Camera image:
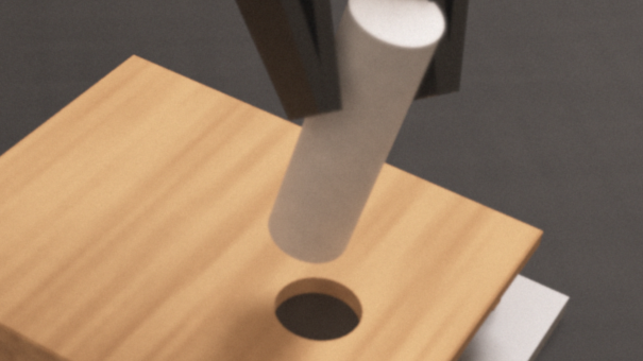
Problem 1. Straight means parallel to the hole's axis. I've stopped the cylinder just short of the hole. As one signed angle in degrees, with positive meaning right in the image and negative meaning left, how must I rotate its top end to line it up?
-10.6°
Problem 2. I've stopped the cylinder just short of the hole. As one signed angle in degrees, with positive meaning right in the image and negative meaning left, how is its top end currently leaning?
10.6°
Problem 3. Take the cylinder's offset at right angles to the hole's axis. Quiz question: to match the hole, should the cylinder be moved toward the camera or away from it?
Toward it
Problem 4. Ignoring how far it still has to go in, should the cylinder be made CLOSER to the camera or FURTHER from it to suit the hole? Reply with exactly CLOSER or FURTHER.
CLOSER
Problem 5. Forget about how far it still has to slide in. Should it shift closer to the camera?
Yes
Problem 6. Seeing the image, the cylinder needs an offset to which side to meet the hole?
The right
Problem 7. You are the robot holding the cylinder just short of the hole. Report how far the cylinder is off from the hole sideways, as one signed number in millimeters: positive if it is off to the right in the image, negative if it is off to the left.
-2.9 mm
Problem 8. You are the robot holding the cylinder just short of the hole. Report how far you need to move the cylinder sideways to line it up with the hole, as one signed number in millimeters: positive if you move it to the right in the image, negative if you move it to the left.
+2.9 mm
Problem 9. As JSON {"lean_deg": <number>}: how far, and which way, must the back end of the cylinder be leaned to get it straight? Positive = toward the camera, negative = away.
{"lean_deg": -5.7}
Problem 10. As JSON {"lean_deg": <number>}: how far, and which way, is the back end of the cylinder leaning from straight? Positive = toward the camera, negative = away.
{"lean_deg": 5.7}
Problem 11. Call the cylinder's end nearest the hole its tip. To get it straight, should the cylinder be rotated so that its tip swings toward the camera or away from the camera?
Toward the camera
